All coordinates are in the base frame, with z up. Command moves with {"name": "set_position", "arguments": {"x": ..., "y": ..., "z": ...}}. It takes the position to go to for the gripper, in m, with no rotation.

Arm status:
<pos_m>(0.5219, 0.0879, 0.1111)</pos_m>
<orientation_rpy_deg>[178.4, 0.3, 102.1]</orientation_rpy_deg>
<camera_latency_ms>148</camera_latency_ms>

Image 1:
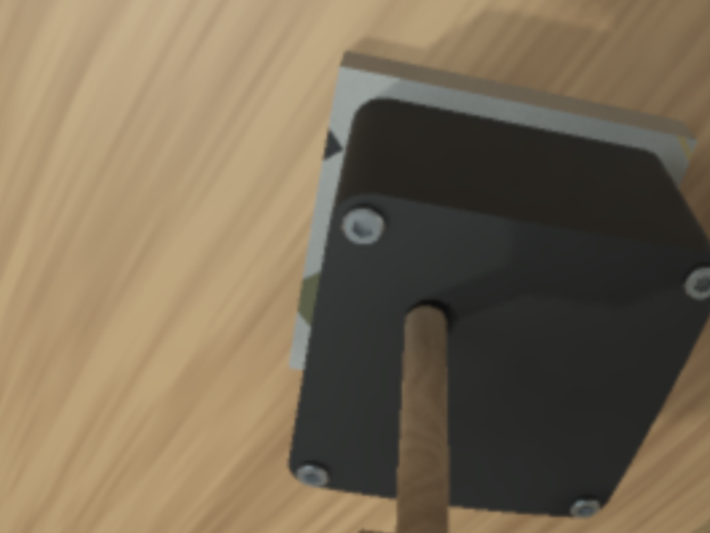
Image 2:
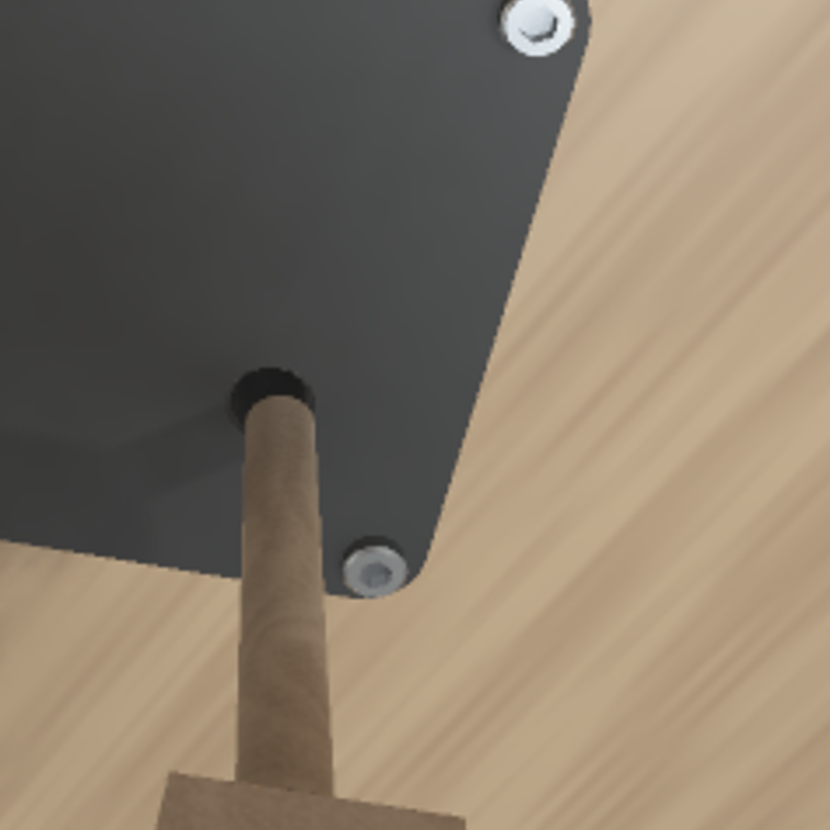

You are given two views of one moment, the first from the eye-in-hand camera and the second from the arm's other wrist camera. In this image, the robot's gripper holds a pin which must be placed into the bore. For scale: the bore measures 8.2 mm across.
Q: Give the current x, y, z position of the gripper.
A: (0.5219, 0.0879, 0.1111)
